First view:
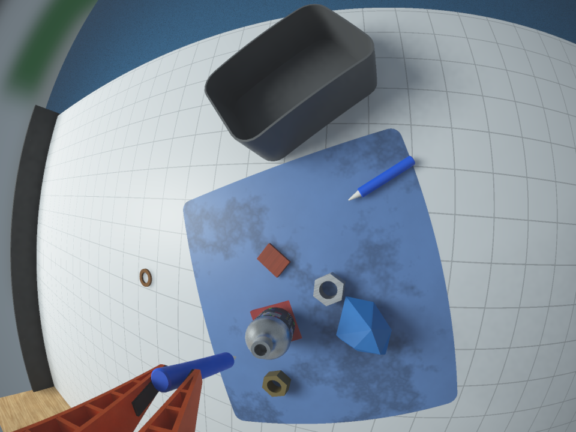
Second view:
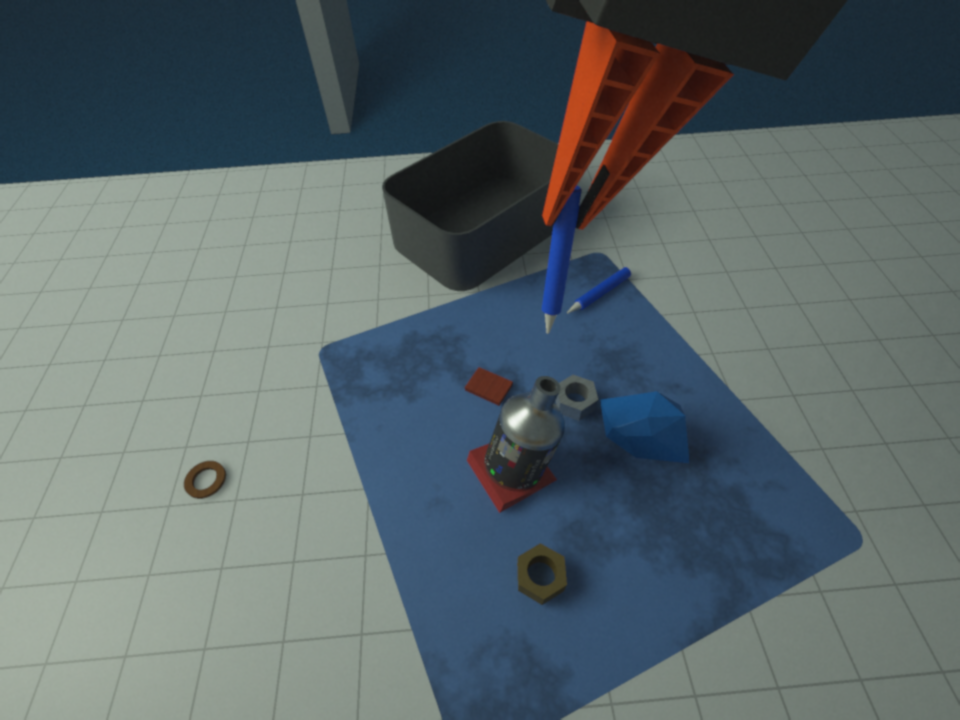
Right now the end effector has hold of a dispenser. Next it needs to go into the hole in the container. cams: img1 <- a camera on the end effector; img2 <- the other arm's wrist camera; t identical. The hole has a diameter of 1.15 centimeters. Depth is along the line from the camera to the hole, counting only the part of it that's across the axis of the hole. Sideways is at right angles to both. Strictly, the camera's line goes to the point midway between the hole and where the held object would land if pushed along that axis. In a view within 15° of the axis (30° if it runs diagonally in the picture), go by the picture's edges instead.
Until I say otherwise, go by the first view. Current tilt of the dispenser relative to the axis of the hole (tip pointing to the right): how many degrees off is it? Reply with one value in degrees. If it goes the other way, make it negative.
5.8
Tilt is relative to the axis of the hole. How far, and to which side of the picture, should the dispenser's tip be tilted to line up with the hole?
5.8° to the left
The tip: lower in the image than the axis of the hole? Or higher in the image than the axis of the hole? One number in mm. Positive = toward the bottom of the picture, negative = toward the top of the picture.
-7
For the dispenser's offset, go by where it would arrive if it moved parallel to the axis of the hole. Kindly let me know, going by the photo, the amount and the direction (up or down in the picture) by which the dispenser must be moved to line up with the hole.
Down, 7 mm
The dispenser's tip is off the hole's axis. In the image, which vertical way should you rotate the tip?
Up
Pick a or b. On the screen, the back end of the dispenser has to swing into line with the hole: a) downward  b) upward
a
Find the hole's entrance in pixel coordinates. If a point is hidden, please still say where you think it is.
[260, 350]
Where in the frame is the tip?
[235, 357]
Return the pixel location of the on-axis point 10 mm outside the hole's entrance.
[258, 353]
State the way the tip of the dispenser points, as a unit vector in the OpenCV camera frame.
[0.19, 0.36, 0.91]
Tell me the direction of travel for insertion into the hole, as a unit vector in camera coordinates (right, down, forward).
[0.10, 0.18, 0.98]
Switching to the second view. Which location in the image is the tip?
[547, 332]
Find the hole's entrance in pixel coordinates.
[548, 385]
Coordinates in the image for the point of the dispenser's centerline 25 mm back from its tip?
[553, 296]
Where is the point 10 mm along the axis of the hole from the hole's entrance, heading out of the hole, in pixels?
[552, 375]
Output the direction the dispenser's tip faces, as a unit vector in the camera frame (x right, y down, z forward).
[-0.05, 0.81, 0.59]
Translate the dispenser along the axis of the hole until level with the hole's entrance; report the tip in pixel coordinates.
[530, 377]
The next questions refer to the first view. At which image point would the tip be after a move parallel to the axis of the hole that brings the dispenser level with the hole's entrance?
[248, 341]
